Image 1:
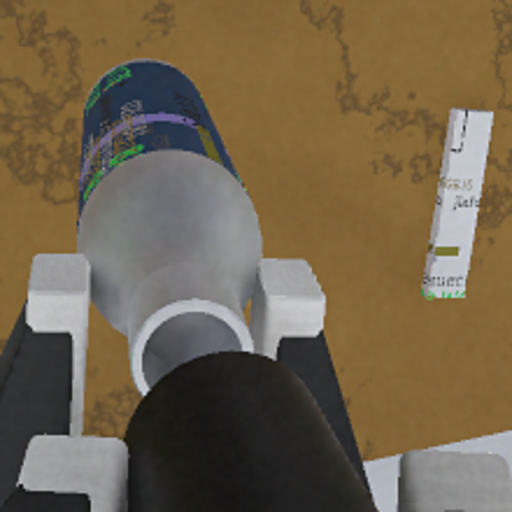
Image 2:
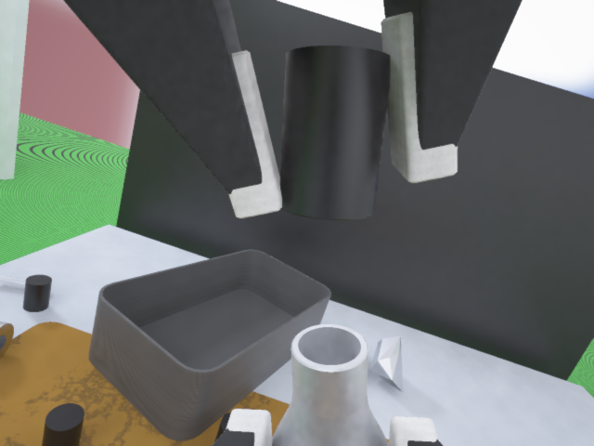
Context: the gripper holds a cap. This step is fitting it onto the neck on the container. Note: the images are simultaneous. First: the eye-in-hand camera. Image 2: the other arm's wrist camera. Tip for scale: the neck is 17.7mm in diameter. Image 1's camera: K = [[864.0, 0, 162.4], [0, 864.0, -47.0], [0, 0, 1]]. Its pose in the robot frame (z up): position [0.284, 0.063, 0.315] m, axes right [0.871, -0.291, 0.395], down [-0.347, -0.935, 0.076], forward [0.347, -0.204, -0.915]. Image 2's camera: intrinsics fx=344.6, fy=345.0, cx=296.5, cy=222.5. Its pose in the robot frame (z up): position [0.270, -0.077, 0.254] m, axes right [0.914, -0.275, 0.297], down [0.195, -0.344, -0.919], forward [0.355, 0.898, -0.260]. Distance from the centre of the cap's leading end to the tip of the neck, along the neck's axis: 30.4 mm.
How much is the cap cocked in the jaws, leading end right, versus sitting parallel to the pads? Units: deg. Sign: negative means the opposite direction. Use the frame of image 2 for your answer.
-15

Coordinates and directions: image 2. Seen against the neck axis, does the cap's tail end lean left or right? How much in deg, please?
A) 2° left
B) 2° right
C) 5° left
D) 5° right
D

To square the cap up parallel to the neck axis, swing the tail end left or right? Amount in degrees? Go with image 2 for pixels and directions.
Left, 5°

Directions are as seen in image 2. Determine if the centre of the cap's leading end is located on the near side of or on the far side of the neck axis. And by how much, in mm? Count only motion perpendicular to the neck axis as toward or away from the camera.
Far side, 8 mm

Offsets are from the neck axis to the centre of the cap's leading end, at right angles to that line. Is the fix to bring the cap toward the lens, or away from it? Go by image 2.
Toward the lens, 8 mm.

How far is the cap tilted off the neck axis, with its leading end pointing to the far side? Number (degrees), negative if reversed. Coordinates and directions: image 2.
-1

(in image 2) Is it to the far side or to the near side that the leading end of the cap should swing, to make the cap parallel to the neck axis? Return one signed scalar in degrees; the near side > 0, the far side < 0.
-1
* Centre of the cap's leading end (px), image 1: (223, 448)
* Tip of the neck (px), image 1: (192, 360)
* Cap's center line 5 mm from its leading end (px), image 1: (235, 480)
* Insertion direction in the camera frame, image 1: [-0.08, -0.09, 0.99]
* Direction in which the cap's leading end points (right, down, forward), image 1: [-0.16, -0.08, 0.98]
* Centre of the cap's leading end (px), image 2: (326, 208)
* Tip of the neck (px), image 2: (329, 344)
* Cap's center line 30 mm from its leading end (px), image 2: (337, 66)
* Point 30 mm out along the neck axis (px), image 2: (328, 218)
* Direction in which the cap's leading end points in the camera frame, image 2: [-0.06, 0.96, 0.26]
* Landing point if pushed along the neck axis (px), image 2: (326, 325)
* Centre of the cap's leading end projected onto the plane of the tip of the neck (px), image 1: (191, 306)
